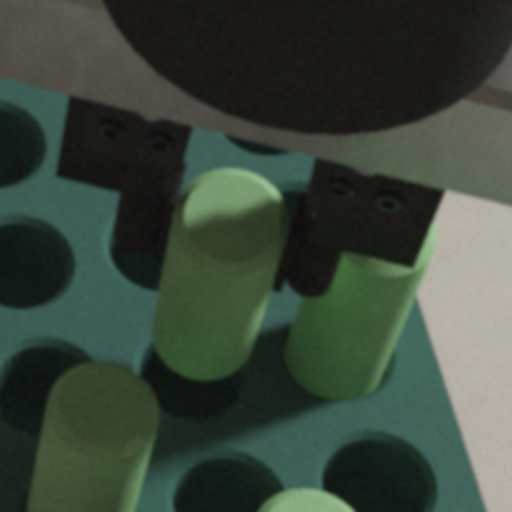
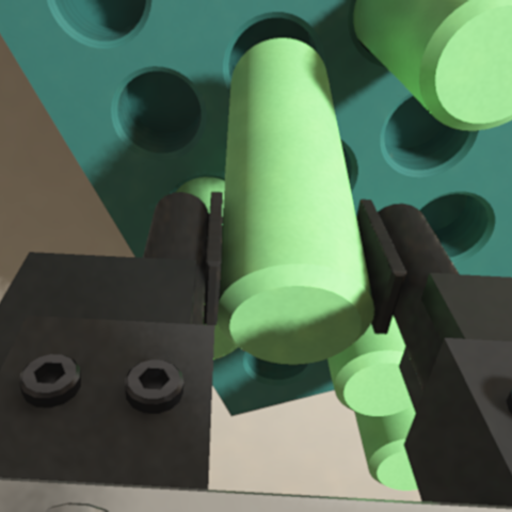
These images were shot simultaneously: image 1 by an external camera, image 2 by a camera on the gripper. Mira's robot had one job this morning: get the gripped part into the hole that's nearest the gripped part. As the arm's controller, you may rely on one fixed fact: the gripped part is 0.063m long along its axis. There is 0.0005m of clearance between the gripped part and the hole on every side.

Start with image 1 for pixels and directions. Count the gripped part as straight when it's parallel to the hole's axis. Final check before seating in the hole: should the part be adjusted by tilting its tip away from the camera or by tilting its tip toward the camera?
It should be adjusted by tilting its tip 12° toward the camera.
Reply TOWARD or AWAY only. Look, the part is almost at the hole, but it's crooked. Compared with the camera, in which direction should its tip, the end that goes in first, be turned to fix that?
TOWARD
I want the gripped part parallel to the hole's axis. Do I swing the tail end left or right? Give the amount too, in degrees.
Right, 1°
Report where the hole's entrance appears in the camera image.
(192, 369)
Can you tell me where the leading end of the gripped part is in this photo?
(202, 334)
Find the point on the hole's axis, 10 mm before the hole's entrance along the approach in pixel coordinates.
(199, 345)
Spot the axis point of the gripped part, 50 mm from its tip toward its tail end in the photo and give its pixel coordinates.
(225, 245)
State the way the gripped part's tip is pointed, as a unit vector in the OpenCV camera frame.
[0.09, 0.36, 0.93]
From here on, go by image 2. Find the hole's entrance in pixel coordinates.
(273, 67)
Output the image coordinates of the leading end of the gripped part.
(278, 81)
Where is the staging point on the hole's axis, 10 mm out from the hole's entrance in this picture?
(276, 78)
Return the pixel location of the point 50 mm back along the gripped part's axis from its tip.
(289, 252)
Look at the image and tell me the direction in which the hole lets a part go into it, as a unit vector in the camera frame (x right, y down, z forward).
[0.04, -0.55, 0.83]
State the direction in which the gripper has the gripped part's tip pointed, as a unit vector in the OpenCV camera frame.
[0.06, -0.72, 0.70]
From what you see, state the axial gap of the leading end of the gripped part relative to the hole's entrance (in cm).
1.35 cm
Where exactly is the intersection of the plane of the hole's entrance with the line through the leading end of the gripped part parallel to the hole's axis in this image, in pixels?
(273, 65)
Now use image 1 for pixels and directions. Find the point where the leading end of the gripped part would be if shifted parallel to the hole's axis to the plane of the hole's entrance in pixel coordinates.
(192, 368)
